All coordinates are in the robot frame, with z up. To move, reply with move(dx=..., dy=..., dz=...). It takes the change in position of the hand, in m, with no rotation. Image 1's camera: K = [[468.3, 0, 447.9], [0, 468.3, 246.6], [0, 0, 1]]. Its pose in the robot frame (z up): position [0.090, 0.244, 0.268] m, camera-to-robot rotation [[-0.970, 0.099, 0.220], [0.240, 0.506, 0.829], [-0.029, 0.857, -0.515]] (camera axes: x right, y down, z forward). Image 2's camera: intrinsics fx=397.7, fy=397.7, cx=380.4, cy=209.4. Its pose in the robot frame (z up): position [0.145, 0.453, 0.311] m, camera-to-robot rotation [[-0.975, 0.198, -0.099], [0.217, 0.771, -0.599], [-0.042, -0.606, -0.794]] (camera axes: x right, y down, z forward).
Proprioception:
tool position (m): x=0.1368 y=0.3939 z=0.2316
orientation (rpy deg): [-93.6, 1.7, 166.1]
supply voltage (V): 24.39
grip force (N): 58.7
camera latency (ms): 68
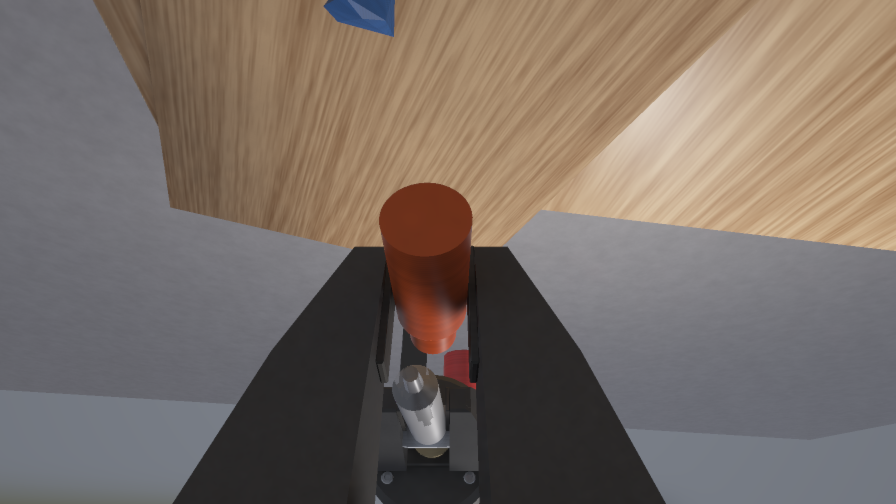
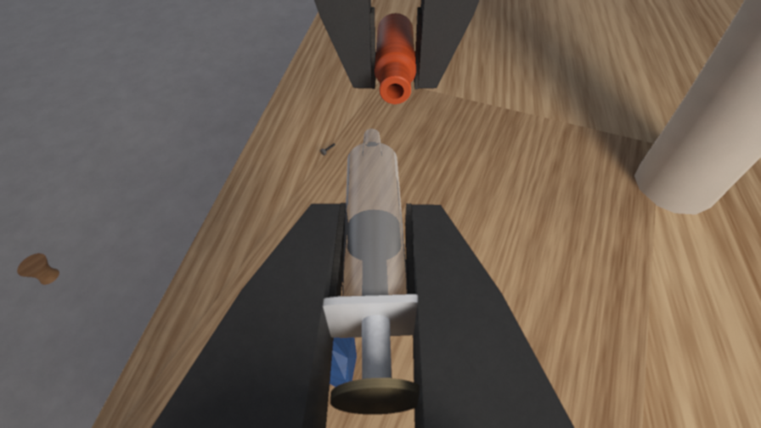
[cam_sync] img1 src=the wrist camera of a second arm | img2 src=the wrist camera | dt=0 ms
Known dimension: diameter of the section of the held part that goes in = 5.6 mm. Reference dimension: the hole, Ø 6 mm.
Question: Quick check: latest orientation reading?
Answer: [-93.6, 1.7, 166.1]
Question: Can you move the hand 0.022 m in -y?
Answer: move(dx=0.0000, dy=-0.0220, dz=0.0000)
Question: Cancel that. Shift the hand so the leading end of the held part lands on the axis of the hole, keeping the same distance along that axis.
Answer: move(dx=-0.0066, dy=0.0017, dz=-0.0013)
